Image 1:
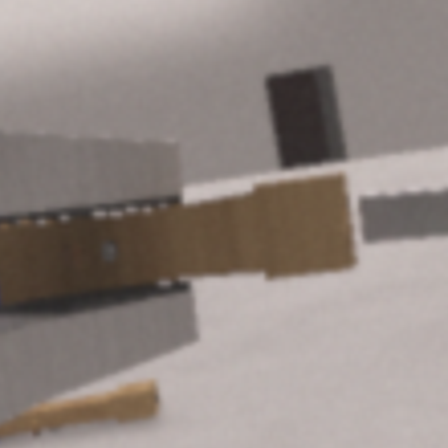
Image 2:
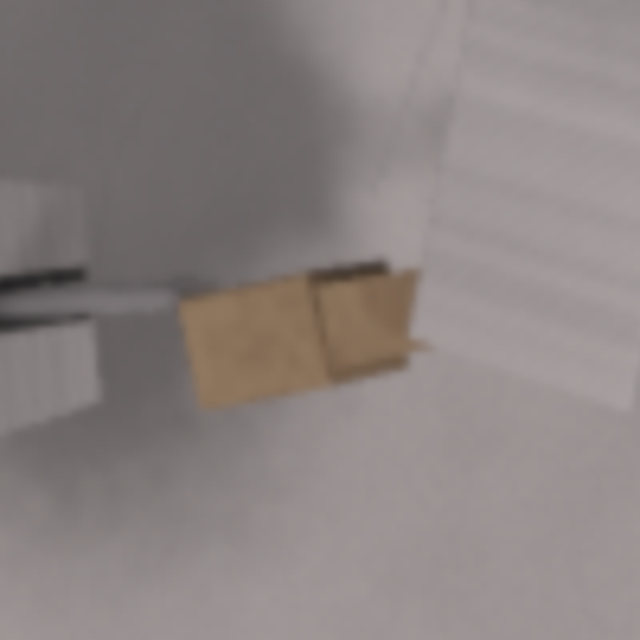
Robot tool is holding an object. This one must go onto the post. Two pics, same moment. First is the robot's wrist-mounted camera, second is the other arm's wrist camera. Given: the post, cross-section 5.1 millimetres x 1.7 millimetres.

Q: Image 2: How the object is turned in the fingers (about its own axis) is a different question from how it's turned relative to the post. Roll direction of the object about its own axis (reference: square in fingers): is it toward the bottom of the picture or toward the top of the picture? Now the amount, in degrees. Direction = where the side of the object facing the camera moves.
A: Down, 0.1 degrees
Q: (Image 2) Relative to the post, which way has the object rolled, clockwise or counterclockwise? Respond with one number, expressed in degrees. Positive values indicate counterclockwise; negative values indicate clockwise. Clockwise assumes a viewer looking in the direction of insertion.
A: 0.0
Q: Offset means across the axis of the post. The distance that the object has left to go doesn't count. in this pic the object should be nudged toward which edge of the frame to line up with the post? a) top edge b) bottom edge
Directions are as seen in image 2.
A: a
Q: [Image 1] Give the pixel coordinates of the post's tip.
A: (361, 219)
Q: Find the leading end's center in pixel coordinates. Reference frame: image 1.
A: (349, 219)
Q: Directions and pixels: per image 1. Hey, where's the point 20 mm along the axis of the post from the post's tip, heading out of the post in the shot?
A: (177, 236)
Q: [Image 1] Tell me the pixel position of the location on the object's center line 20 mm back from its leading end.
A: (164, 243)
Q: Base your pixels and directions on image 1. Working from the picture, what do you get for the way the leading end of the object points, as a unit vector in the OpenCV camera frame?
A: [0.99, -0.12, -0.08]
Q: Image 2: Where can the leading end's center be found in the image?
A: (230, 347)
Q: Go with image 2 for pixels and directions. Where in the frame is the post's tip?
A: (198, 293)
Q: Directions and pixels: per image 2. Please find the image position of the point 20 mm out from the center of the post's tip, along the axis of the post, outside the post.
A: (493, 279)
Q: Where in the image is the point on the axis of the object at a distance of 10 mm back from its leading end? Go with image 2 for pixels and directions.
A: (373, 318)
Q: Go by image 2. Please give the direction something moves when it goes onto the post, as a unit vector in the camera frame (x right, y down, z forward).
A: [-0.88, 0.05, 0.47]
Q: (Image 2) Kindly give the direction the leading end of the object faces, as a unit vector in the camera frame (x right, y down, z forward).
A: [-0.87, 0.19, 0.45]
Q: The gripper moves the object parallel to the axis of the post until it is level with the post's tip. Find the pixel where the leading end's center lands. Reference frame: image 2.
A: (203, 348)
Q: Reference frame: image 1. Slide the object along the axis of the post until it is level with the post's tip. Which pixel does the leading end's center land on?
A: (368, 218)
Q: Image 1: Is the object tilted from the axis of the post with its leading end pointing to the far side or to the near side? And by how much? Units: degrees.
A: Far side, 8.0 degrees
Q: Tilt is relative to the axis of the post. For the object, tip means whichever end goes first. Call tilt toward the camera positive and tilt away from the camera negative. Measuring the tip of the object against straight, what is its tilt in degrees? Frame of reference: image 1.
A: -8.0°
